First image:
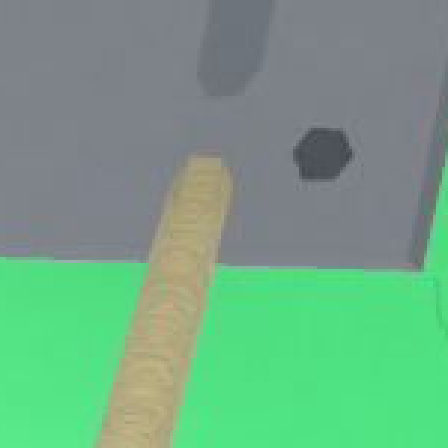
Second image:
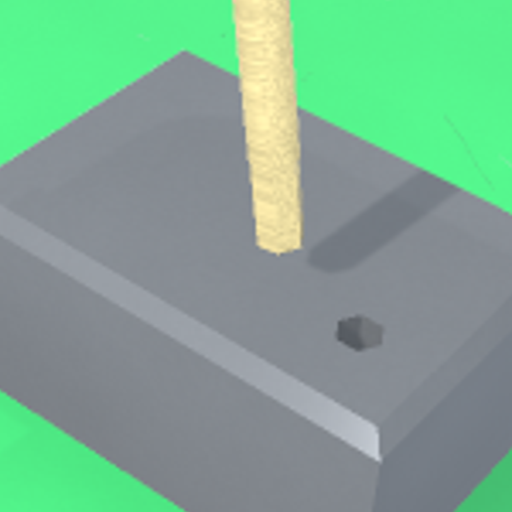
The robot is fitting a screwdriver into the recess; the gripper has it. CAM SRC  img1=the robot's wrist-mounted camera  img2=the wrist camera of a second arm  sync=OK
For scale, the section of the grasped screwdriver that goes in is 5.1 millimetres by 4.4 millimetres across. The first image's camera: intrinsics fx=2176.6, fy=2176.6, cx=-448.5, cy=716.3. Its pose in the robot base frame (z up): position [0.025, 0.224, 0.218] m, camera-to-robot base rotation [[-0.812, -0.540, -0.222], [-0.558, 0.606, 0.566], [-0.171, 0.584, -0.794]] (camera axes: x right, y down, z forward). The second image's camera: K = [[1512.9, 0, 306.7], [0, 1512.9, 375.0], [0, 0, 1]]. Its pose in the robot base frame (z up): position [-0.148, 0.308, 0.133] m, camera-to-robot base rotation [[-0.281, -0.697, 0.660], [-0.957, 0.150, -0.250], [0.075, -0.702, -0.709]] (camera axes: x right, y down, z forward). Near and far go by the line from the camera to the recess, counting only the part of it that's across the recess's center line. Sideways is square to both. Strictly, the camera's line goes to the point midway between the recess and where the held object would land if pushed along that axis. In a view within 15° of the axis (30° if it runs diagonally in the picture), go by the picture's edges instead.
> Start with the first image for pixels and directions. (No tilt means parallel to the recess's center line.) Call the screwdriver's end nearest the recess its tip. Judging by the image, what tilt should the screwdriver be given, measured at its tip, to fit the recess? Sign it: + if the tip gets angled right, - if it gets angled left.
-9°
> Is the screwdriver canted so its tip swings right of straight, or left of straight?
Right
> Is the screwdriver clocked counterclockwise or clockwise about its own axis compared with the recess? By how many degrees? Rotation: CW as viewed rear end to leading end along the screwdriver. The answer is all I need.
0°
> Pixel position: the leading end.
(203, 180)
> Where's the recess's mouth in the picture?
(322, 155)
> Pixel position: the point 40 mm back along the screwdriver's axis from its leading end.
(145, 393)
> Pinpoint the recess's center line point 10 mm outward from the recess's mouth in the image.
(335, 200)
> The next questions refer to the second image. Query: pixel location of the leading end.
(281, 241)
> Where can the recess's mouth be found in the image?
(359, 332)
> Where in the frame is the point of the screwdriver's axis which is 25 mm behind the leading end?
(262, 13)
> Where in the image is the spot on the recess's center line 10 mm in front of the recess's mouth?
(370, 258)
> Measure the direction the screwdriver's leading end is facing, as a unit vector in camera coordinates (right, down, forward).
[0.06, 0.77, 0.64]
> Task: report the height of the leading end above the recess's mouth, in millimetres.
6.2 mm
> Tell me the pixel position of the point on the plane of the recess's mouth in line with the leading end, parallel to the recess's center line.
(277, 287)
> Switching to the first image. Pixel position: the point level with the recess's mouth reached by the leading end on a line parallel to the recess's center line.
(198, 153)
